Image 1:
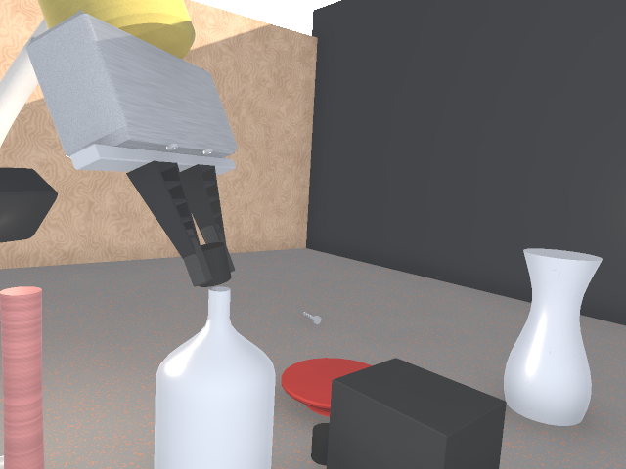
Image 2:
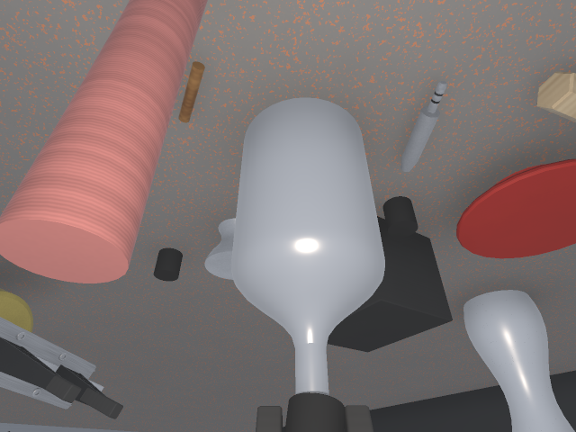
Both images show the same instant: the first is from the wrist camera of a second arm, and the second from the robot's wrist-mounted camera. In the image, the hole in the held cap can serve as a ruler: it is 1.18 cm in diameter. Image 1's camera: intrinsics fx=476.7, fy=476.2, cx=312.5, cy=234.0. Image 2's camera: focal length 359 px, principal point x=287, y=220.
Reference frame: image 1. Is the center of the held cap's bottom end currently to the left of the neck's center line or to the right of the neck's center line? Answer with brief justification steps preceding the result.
Leading end at x=214, y=281, neck at x=219, y=288
Gap along the axis ≈ 3.1 mm
Pushed straight on, it lands at x=214, y=287
Its miss has a component of 5.4 px left
Scale that way ≈ 2.09 px/mm
Offset = 5.4 / 2.09 = 2.6 mm
=> Left
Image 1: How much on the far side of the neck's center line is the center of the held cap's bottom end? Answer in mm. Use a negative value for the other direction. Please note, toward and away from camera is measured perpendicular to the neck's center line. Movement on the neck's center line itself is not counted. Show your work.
Image 1: leading end at x=214, y=281, neck at x=219, y=288
Image 2: leading end at x=316, y=404, neck at x=312, y=395
Let g be the gap along the axis, d the offset away from image 1's camera, and s the offset to the right in image 1
s ≈ -2.6 mm
In image 1 it looks 3.6 mm out along the axis: 0.97 g + 0.24 d = 3.6
In image 2 it looks 1.1 mm across the axis (right is positive): 0.92 d + 0.39 s = 1.1
Solving: g = 3.1 mm, d = 2.3 mm
=> 2.3
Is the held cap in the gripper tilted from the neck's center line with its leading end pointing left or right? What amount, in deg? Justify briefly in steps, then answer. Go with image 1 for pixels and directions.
Leading end at x=214, y=281
10 mm back along its center line: x=210, y=262
If it were straight, that would be at x=215, y=261
The difference has a component of 4.9 px left
At about 2.1 px/mm, that's 4.9 / 2.1 = 2.3 mm
Its rear end leans asin(2.3 / 10) = 13° that way, so its leading end points right
=> Right, 13°
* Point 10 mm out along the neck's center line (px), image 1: x=220, y=268
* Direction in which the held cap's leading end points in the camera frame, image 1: [0.17, 0.97, 0.20]
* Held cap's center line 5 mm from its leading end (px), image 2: x=315, y=422
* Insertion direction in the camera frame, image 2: [0.00, -0.81, 0.59]
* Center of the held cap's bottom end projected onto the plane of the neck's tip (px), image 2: x=316, y=392
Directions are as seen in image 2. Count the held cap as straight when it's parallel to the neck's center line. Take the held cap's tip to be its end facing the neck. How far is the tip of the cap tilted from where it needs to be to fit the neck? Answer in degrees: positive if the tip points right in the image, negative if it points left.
+7°
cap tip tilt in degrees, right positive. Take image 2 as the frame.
7
